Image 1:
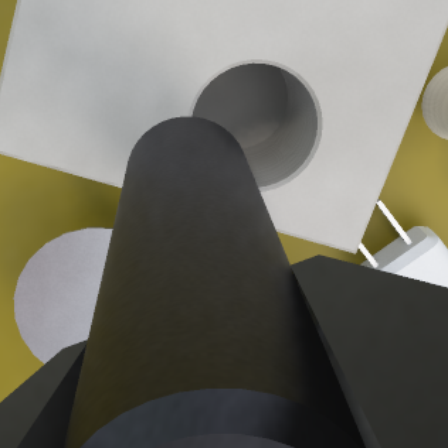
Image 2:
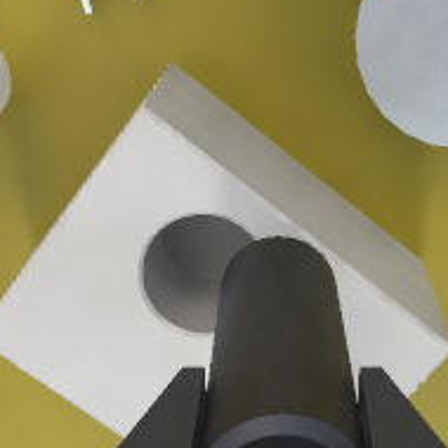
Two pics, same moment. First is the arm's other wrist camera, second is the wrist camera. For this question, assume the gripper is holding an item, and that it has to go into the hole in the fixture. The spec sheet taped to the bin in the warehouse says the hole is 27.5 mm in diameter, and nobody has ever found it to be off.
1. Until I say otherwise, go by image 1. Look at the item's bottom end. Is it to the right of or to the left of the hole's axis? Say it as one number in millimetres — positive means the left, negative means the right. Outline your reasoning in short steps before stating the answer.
Tip at (187, 173), hole at (254, 127)
Gap along the axis ≈ 11.5 mm
Pushed straight in, it lands at (185, 159)
Its miss has a component of 68.6 px to the left
Scale that way ≈ 4.62 px/mm
Offset = 68.6 / 4.62 = 14.8 mm
=> 14.8

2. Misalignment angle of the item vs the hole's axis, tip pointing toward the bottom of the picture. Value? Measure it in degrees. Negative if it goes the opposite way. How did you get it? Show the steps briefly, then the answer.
Tip at (187, 173)
50 mm back along its center line: (196, 284)
If it were straight, that would be at (197, 276)
The difference has a component of 7.7 px toward the bottom of the picture
At about 7.11 px/mm, that's 7.7 / 7.11 = 1.1 mm
Its back end leans asin(1.1 / 50) = 1° that way, so its tip points toward the top of the picture
=> -1

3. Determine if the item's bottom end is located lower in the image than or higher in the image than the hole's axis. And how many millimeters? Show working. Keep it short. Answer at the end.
Tip at (187, 173), hole at (254, 127)
Gap along the axis ≈ 11.5 mm
Pushed straight in, it lands at (185, 159)
Its miss has a component of 31.1 px toward the bottom of the picture
Scale that way ≈ 4.5 px/mm
Offset = 31.1 / 4.5 = 6.9 mm
=> 6.9 mm lower

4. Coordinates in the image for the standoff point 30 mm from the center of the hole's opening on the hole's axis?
(276, 162)

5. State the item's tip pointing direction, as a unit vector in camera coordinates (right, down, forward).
[-0.01, -0.30, 0.95]

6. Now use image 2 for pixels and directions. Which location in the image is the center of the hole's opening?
(204, 276)

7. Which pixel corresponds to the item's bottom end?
(278, 289)

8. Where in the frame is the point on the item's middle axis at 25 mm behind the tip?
(279, 330)

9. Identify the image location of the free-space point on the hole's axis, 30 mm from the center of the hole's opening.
(194, 325)

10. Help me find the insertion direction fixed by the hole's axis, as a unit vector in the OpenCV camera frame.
[0.00, -0.42, 0.91]

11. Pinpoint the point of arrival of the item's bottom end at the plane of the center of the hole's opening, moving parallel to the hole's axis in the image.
(278, 272)
